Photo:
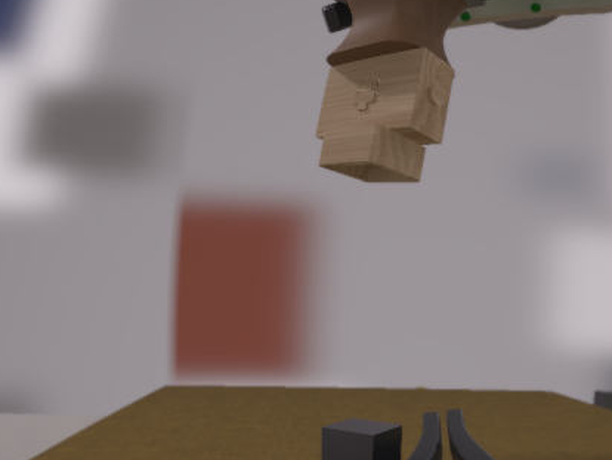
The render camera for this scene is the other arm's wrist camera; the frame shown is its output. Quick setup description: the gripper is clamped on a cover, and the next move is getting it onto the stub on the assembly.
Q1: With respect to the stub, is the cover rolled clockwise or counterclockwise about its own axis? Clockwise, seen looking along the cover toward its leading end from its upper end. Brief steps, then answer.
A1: Across its leading end, its midline runs from [342, 174] to [398, 172]
Matched to the stub, that would run from [338, 172] to [402, 174]
So it's rolled about 11° clockwise
Answer: Clockwise
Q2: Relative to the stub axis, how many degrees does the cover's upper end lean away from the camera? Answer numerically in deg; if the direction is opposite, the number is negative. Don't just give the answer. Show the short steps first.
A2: Leading end at [369, 173]
50 mm back along its center line: [400, 17]
If it were straight, that would be at [381, 21]
The difference has a component of 6.6 px towards the camera
At about 1.74 px/mm, that's 6.6 / 1.74 = 3.8 mm
Its upper end leans asin(3.8 / 50) = 4° that way, so its leading end points away from the camera
Answer: -4
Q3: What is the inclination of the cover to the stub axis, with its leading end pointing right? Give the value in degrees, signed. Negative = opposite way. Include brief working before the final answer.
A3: Leading end at [369, 173]
50 mm back along its center line: [400, 17]
If it were straight, that would be at [381, 21]
The difference has a component of 18.4 px right
At about 3.44 px/mm, that's 18.4 / 3.44 = 5.3 mm
Its upper end leans asin(5.3 / 50) = 6° that way, so its leading end points left
Answer: -6
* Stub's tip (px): [362, 426]
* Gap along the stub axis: 69.8 mm
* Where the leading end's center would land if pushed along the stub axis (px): [357, 427]
